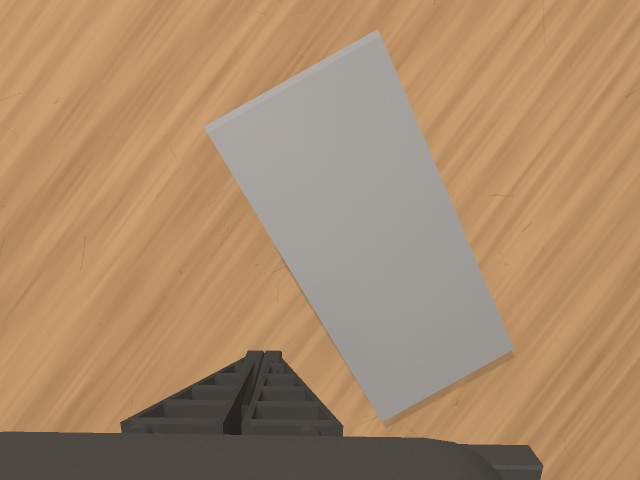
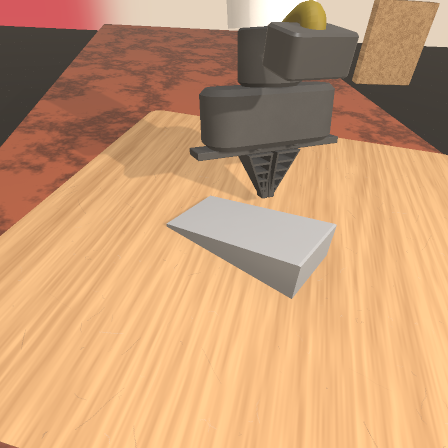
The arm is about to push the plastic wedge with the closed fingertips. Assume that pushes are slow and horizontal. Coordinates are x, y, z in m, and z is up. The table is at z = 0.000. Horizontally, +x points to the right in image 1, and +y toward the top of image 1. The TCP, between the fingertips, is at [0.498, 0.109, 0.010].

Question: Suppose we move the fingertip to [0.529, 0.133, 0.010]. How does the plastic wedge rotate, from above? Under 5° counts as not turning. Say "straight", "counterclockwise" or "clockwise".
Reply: counterclockwise

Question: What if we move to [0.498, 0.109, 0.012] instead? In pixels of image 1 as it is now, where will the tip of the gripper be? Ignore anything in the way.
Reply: [264, 364]
